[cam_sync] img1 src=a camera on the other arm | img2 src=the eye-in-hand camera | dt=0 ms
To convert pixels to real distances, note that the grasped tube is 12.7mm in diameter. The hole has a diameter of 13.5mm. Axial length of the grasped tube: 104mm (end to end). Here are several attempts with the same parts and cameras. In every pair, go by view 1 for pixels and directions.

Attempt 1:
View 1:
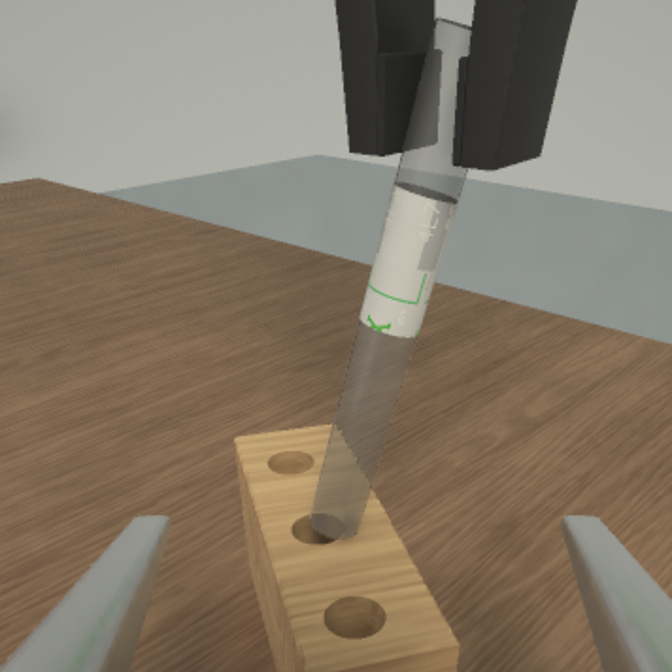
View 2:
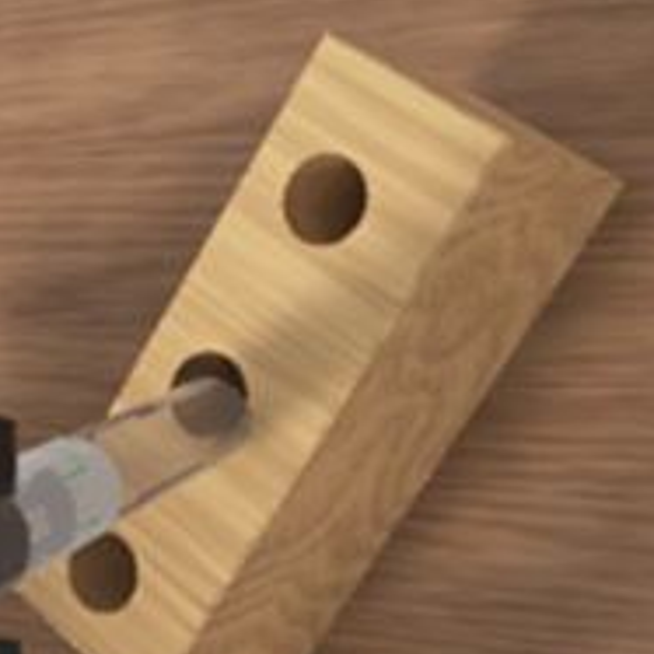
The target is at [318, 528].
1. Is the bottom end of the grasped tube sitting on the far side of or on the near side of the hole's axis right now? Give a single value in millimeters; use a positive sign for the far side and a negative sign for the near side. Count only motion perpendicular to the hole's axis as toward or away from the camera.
-1
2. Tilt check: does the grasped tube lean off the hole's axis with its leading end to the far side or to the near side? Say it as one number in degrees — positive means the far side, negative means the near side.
-1
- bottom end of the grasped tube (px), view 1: [333, 526]
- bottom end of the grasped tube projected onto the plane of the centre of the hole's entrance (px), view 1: [333, 531]
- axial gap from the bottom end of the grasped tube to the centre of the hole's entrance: 2 mm

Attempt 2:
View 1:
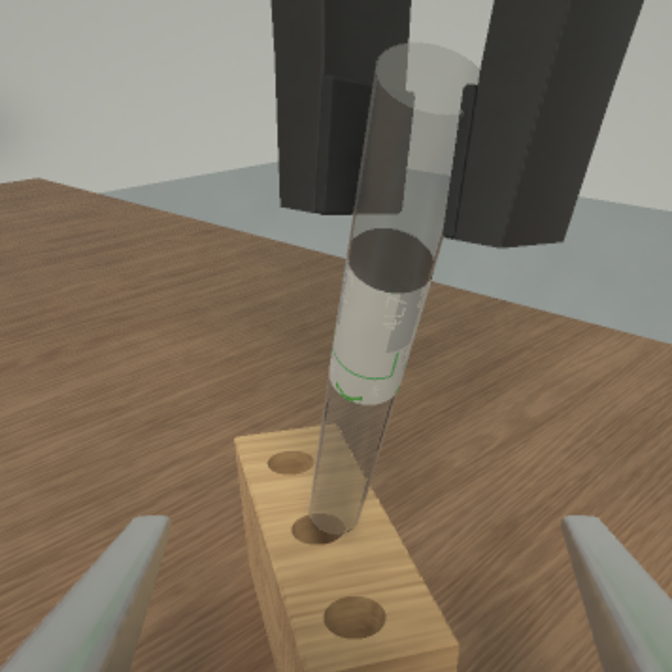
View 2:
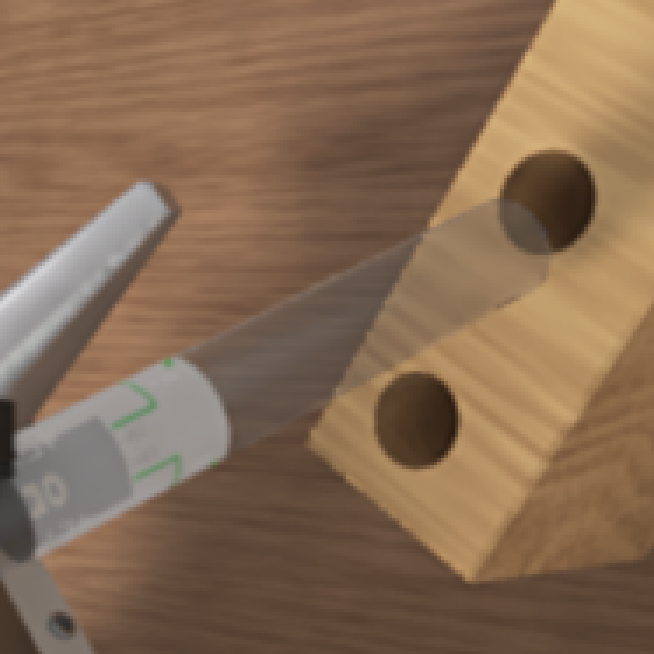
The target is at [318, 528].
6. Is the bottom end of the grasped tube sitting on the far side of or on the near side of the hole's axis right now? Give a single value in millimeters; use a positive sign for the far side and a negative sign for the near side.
-4
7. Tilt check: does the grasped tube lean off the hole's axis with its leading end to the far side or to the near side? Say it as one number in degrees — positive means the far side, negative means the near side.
28
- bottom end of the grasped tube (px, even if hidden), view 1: [334, 512]
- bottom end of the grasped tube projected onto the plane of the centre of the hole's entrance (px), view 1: [335, 538]
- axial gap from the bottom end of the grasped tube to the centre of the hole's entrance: 8 mm

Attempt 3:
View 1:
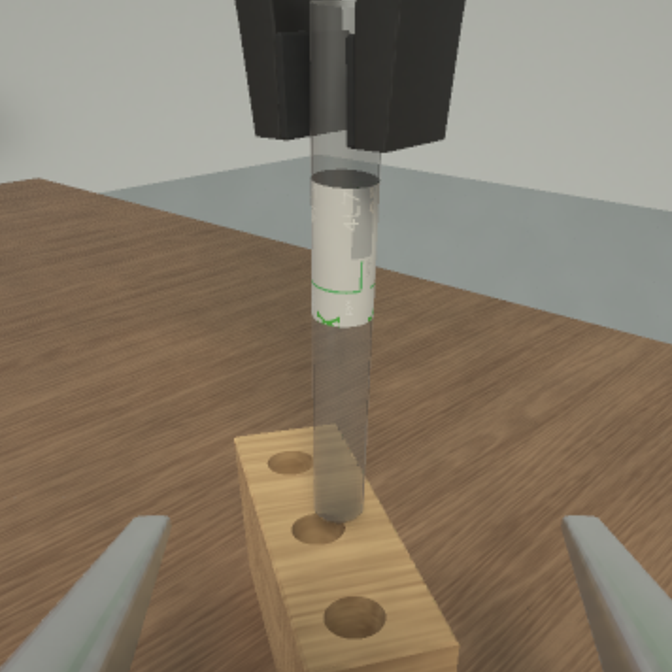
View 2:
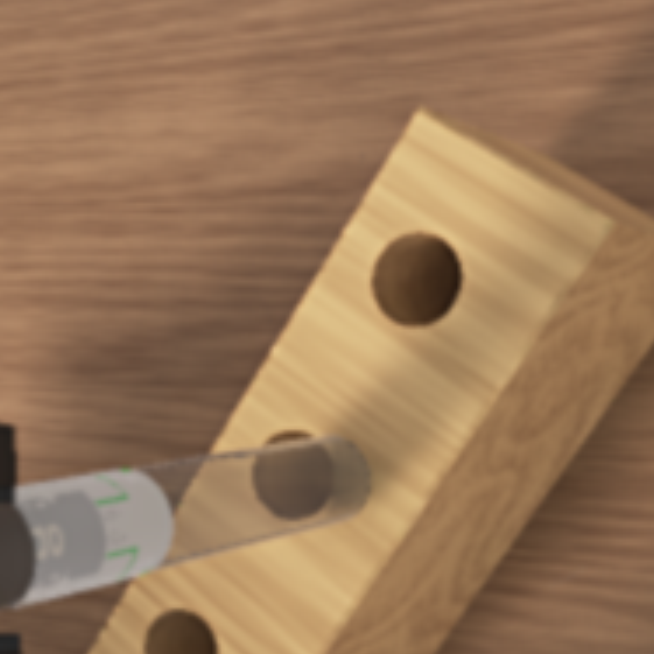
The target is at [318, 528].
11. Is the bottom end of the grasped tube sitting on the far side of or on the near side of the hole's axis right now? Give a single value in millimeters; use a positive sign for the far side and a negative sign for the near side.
5
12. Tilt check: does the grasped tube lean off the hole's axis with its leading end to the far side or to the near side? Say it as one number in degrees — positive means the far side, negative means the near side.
4
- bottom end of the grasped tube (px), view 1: [338, 509]
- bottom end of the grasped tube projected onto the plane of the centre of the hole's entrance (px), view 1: [338, 515]
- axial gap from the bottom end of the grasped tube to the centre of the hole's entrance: 2 mm

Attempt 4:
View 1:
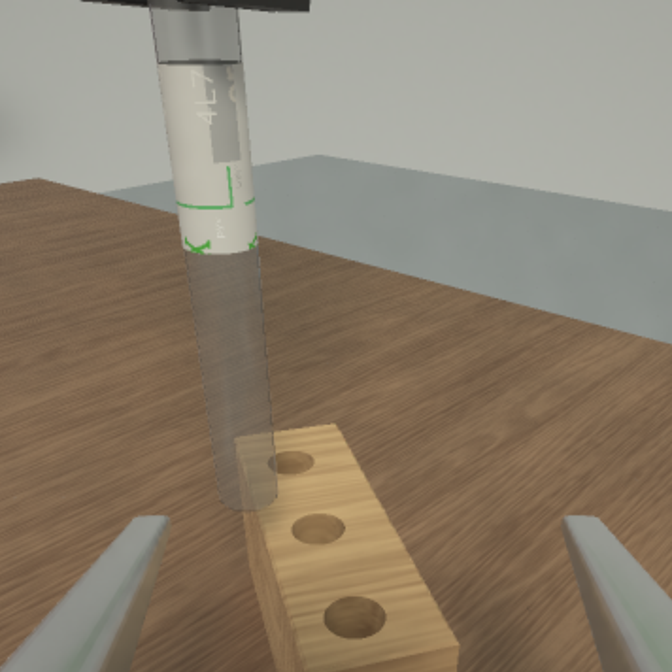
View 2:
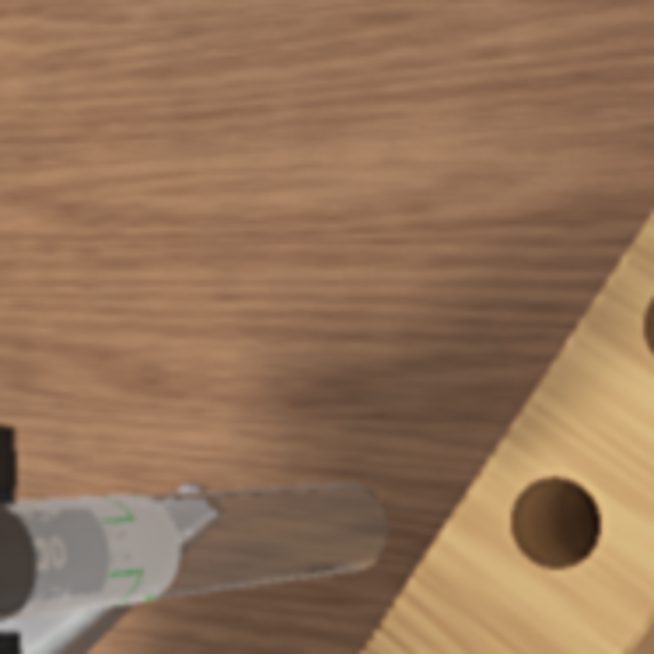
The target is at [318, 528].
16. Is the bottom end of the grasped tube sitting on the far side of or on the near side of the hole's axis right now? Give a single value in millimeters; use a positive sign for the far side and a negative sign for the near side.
-15
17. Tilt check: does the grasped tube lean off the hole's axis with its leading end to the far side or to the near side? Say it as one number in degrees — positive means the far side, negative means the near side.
0
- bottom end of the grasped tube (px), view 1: [249, 497]
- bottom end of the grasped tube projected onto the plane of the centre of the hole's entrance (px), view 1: [257, 571]
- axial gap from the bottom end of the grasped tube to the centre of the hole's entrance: 21 mm
